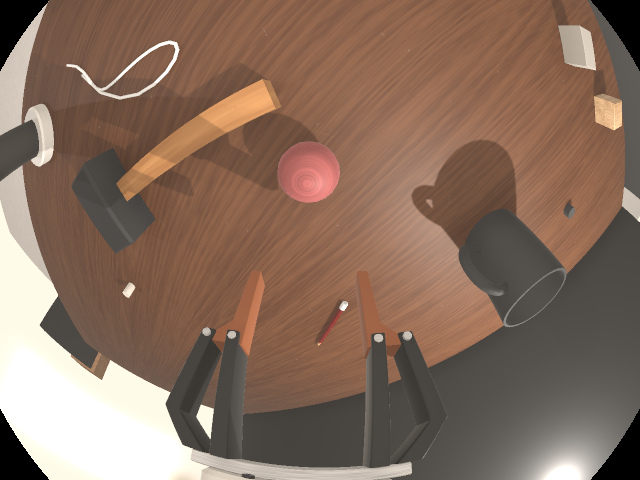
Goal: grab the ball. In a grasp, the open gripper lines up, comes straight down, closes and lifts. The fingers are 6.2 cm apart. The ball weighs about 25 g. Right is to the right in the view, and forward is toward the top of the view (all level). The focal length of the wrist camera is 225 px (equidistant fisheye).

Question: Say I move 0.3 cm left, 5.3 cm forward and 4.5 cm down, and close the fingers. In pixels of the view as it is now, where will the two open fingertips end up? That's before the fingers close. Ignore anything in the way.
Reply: [262, 178] and [351, 176]

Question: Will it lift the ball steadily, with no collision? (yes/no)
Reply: yes
